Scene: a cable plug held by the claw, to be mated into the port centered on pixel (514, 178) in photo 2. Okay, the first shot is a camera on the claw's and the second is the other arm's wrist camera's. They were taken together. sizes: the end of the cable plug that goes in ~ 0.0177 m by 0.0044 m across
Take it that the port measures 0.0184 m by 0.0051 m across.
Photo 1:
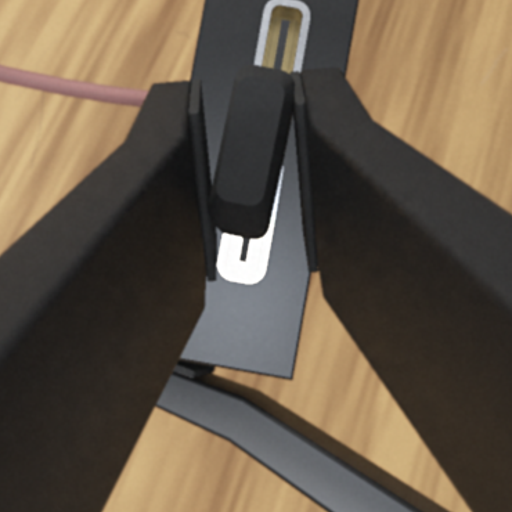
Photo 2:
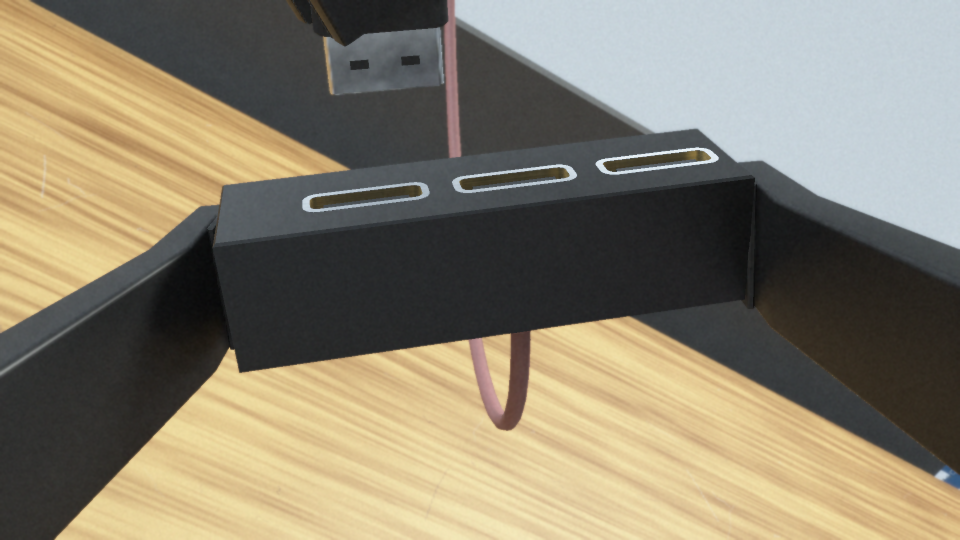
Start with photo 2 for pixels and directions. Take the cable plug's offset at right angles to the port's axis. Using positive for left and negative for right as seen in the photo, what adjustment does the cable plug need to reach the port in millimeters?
-19 mm

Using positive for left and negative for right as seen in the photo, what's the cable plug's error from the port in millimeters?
+19 mm

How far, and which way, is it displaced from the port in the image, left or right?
19 mm left

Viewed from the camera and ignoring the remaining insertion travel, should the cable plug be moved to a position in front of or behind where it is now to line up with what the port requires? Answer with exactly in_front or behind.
behind

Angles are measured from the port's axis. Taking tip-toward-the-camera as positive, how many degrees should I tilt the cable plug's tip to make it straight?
-2 degrees

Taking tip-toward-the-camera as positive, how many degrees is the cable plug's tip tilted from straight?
2 degrees

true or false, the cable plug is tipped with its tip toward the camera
true
